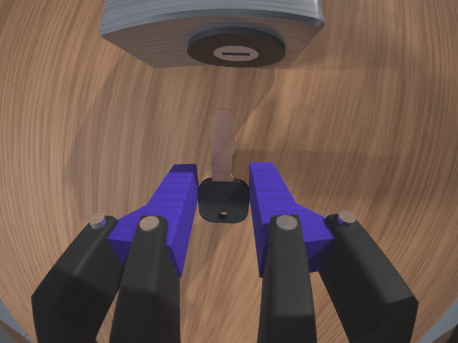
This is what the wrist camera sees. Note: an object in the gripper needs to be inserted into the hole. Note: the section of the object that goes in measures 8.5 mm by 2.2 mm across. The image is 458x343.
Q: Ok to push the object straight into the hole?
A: Not yet. Swing the object's tail end 14° to the near side, pivoting on its tip. Shift the object 2.8 mm right. Then push it straight in.
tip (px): [225, 108]
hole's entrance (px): [236, 54]
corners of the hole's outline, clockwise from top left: [221, 52], [250, 53], [249, 56], [222, 55]
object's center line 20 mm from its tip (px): [224, 166]
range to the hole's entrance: 6.8 cm
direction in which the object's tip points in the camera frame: [0.02, -0.89, -0.45]
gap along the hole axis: 18.7 mm
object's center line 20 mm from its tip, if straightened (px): [222, 170]
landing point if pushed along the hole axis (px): [227, 53]
